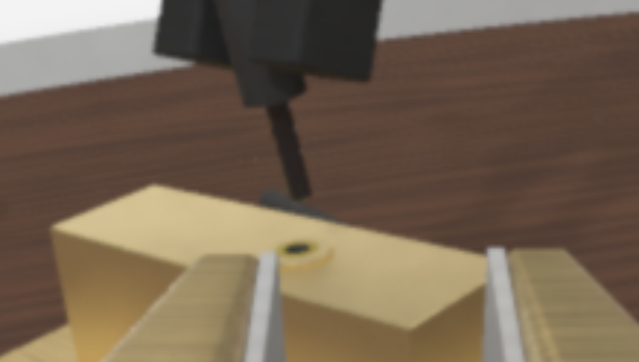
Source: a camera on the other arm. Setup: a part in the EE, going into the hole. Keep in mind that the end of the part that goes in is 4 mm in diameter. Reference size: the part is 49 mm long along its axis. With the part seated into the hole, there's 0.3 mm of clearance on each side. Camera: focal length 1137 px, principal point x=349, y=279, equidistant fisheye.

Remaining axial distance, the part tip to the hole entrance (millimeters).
8.0 mm

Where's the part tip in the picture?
x=301, y=199

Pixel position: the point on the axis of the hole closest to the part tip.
x=291, y=203

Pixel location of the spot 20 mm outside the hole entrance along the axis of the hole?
x=283, y=133

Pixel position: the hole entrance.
x=297, y=249

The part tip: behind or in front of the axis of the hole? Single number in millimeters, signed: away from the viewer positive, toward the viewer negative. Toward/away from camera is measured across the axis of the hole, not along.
1.7

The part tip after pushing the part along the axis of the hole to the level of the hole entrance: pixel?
x=306, y=244

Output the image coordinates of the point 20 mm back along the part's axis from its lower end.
x=272, y=84

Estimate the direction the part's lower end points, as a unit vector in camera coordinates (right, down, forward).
[0.22, 0.89, 0.40]

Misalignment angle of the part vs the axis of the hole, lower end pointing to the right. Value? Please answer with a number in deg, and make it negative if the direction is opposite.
7

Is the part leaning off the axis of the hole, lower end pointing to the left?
No
